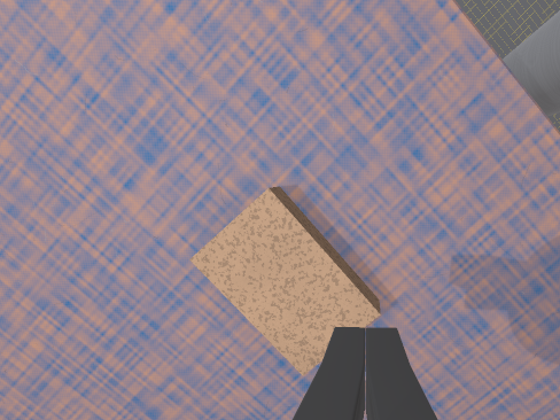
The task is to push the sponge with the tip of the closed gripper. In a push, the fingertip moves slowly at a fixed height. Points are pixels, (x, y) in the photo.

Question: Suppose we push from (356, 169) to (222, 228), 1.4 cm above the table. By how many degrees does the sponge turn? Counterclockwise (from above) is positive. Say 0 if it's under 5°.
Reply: 40
